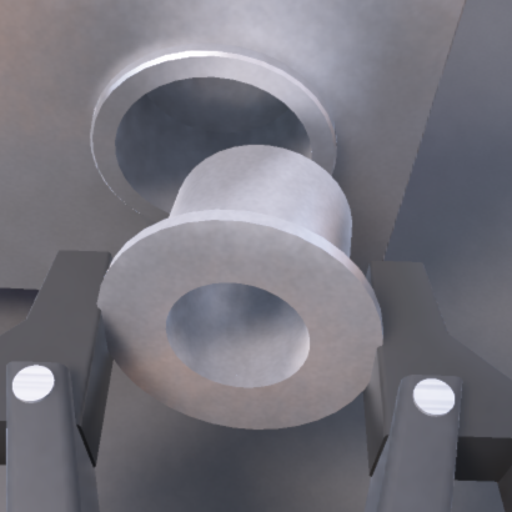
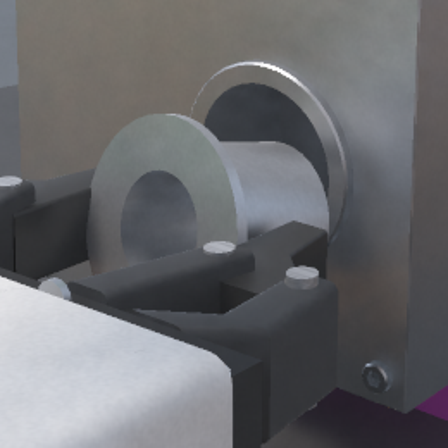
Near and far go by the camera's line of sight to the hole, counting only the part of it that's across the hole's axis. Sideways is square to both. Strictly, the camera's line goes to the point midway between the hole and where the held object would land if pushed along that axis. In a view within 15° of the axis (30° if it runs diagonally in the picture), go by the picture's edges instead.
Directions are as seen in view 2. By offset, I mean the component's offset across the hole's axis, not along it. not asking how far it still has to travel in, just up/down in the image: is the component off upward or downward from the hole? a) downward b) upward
a
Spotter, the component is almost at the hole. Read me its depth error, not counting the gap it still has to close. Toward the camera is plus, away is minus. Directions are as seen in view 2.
+3.2 mm
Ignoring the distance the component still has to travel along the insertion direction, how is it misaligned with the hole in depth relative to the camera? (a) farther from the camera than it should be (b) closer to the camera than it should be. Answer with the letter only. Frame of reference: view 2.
b
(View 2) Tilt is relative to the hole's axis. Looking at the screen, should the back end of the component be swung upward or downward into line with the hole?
downward
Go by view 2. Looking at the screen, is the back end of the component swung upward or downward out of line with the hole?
upward
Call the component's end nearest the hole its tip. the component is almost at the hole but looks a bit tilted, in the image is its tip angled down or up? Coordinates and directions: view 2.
its tip is angled down.
